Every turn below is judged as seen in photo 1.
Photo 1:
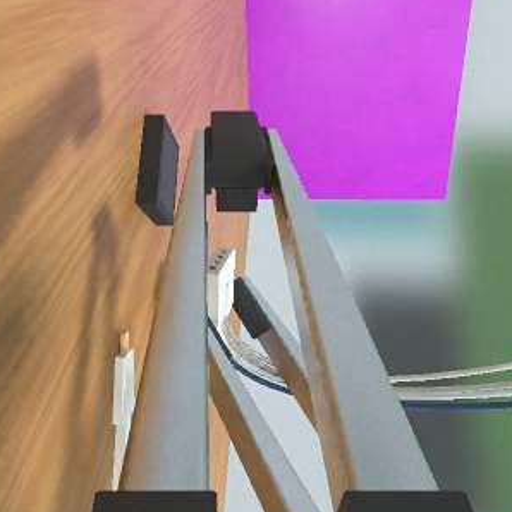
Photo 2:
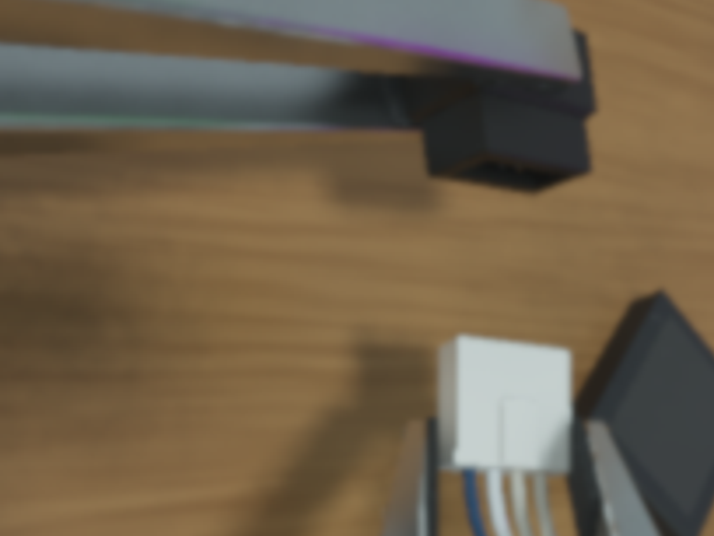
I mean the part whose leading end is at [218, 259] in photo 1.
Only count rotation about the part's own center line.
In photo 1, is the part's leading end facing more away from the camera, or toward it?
Toward
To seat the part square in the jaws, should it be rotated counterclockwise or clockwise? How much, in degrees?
Clockwise, 25°
